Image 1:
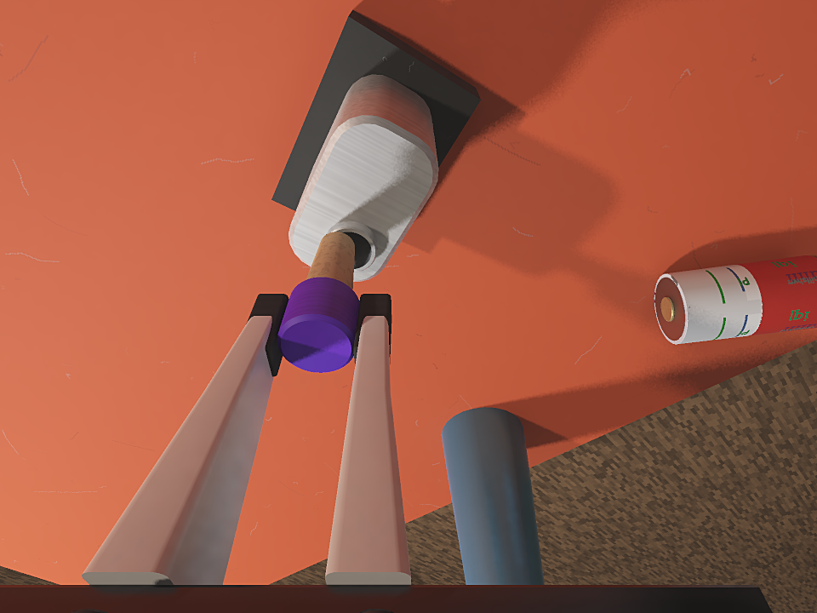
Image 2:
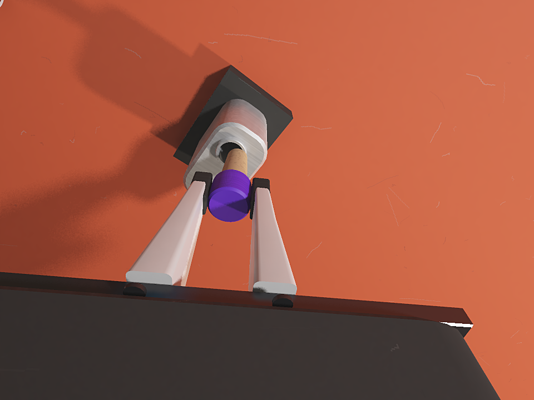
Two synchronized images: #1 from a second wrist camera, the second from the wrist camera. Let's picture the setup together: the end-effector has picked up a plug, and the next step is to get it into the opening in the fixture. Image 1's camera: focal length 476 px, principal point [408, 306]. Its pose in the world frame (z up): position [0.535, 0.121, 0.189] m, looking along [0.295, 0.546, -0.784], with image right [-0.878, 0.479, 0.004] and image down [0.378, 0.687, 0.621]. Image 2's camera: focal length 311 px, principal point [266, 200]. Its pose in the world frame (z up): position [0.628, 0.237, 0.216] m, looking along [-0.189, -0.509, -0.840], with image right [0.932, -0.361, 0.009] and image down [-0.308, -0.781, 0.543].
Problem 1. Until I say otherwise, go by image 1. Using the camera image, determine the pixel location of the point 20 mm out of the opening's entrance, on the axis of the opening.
[342, 290]
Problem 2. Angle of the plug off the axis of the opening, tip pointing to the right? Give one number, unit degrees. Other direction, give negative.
0
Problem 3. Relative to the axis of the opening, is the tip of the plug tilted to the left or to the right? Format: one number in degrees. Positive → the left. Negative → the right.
0
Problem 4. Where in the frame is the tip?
[337, 247]
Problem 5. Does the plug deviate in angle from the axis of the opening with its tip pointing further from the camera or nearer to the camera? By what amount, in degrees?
Further, 1°
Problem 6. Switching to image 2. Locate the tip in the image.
[237, 157]
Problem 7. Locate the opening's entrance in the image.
[230, 153]
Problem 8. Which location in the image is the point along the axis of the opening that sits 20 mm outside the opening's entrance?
[227, 171]
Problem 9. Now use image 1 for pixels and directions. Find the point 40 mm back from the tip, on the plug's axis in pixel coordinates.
[319, 334]
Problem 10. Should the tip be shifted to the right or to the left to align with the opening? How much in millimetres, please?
Right, 4 mm
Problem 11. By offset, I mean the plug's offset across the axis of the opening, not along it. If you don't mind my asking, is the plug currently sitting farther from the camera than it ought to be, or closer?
closer
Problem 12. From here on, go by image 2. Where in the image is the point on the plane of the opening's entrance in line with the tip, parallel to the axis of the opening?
[237, 157]
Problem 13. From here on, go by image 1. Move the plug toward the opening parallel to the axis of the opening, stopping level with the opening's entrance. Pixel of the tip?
[337, 246]
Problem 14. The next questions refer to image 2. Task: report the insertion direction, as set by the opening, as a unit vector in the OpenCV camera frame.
[-0.01, -0.54, 0.84]
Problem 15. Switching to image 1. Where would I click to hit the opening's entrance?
[349, 251]
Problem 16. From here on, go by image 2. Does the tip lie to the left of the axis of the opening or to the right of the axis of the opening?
Right
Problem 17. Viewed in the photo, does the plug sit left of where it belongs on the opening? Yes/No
No
